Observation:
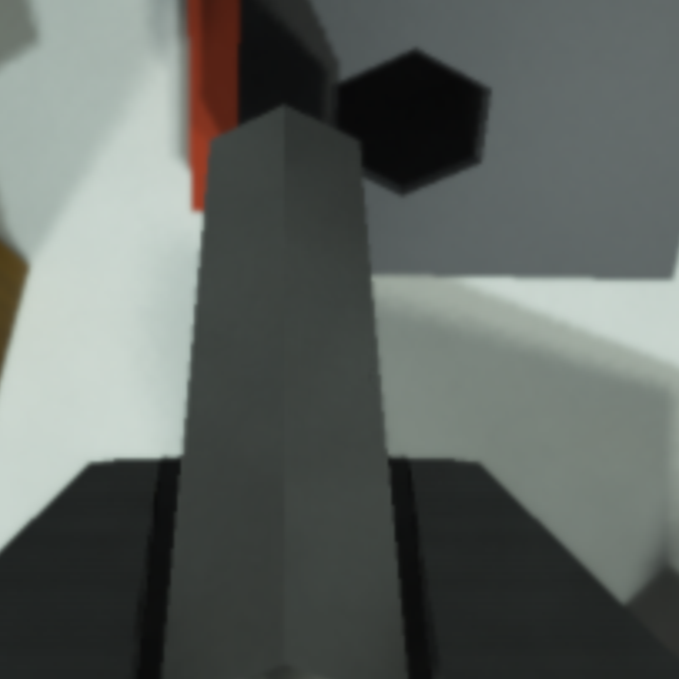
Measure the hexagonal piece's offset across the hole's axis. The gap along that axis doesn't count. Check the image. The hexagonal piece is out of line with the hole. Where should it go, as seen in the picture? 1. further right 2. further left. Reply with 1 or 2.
1
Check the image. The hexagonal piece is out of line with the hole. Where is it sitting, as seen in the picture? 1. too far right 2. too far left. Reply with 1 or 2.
2
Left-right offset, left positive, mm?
10.7 mm
